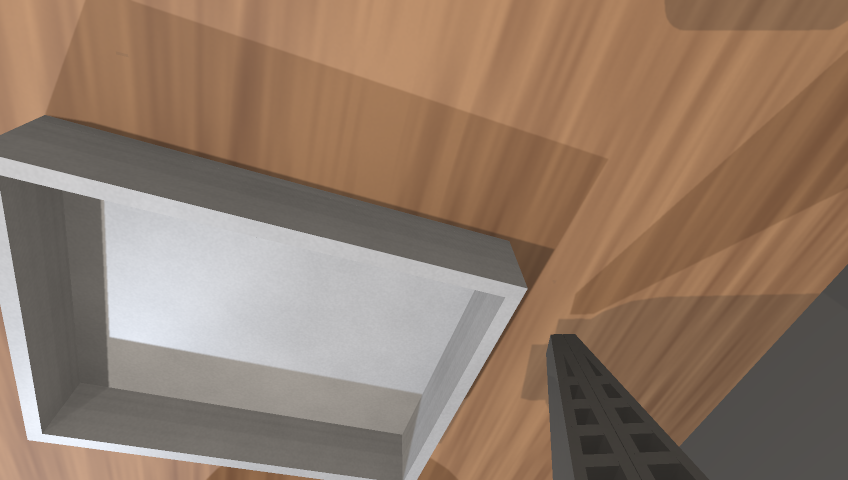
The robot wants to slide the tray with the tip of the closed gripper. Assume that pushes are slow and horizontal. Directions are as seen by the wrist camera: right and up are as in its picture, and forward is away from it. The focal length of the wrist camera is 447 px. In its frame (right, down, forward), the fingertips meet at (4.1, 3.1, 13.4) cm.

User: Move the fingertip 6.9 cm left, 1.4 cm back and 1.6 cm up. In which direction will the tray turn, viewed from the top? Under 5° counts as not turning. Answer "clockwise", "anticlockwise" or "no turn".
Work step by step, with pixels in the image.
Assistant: The push goes from (560, 343) to (320, 296).
In the image, it goes mostly left.
The center of mass is at (268, 331). Projected to the push's height, it's at (267, 335).
The push's line passes above the center of mass.
Pushing left, above the center of mass, turns it counterclockwise.
Answer: anticlockwise
